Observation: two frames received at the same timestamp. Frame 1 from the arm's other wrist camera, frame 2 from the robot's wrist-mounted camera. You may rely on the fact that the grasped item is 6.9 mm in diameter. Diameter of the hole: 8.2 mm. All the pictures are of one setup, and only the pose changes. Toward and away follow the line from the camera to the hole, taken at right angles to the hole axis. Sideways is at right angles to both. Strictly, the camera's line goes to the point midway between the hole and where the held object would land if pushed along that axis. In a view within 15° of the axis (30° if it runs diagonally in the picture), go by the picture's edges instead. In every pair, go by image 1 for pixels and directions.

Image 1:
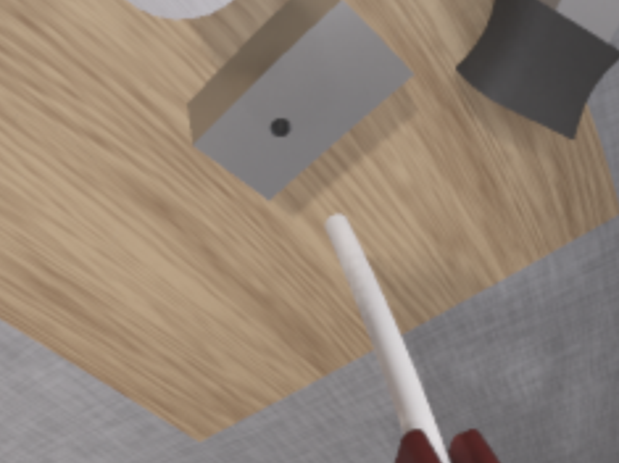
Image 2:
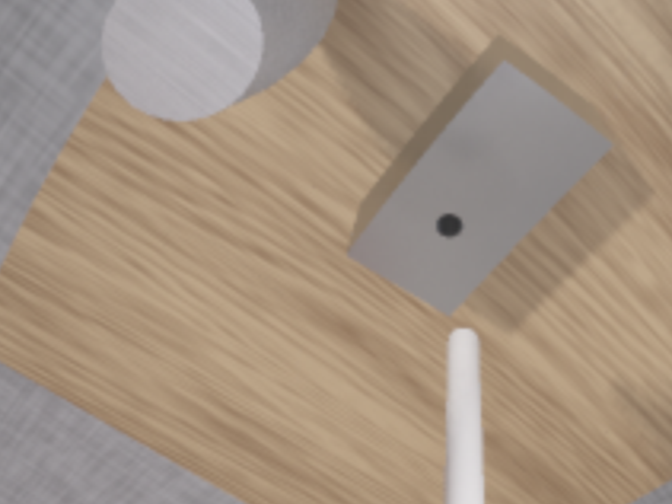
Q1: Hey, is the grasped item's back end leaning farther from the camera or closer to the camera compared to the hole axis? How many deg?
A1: closer, 3 degrees
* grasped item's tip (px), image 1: [336, 224]
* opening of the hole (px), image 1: [280, 127]
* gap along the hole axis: 67.4 mm

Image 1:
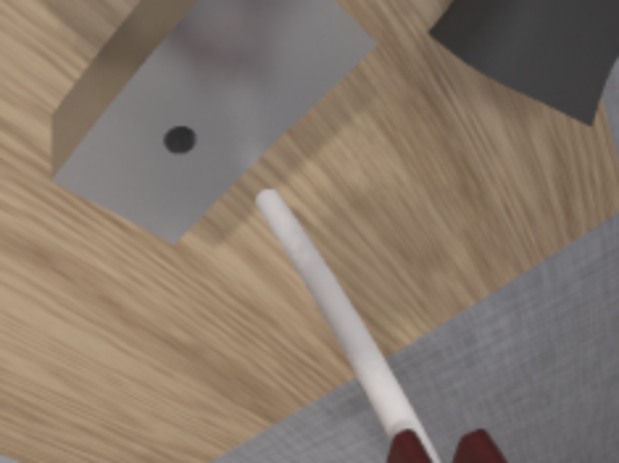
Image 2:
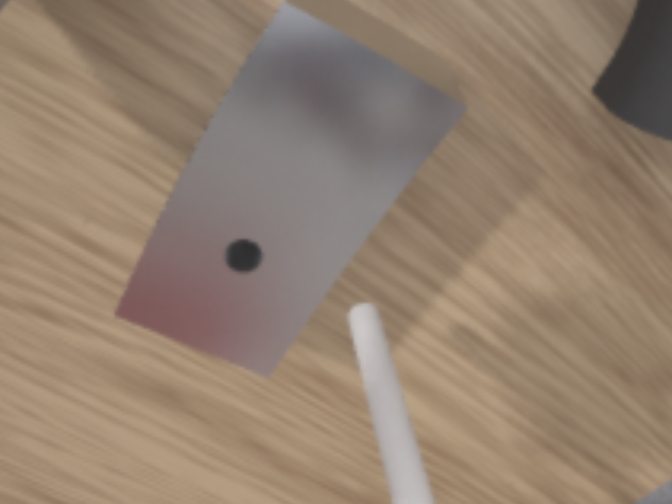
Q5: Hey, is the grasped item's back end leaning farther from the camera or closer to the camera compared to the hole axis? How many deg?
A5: farther, 4 degrees
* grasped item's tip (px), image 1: [267, 199]
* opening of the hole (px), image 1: [180, 140]
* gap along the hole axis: 2.2 mm

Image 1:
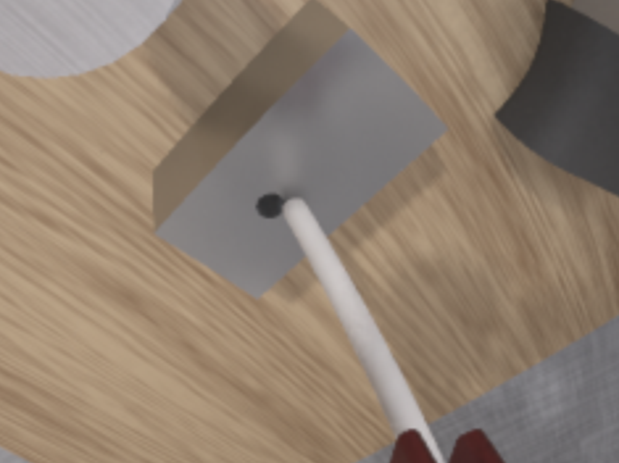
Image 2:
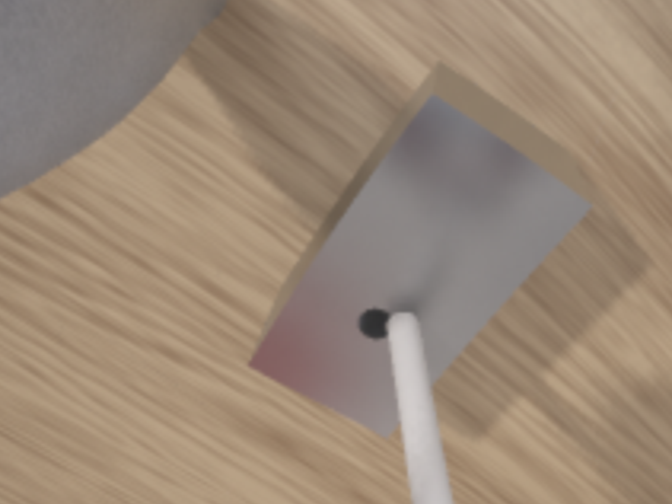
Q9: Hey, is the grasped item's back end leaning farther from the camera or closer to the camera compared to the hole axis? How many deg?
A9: farther, 6 degrees
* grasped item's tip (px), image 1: [294, 208]
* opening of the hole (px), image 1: [270, 206]
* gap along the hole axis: 2.0 mm

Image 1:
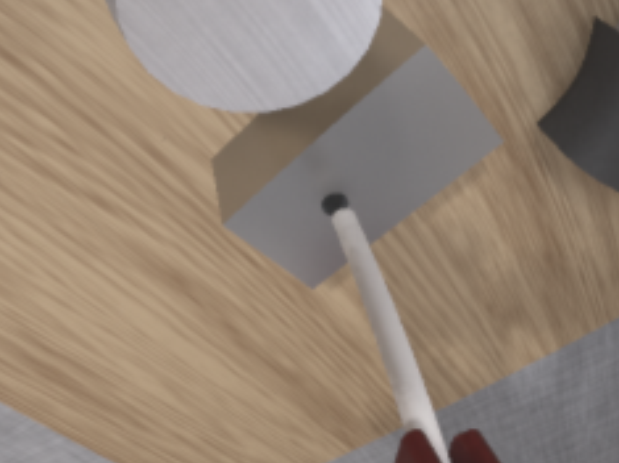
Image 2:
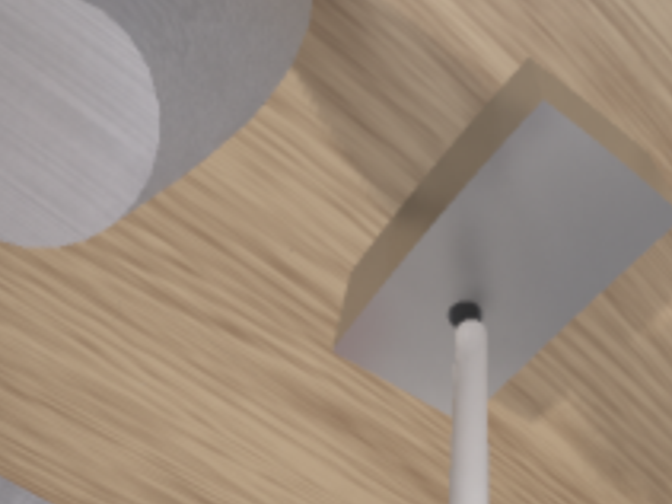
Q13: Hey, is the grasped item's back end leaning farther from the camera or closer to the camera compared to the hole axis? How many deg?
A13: closer, 3 degrees
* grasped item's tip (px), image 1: [344, 218]
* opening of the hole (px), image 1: [334, 204]
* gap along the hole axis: 6.2 mm
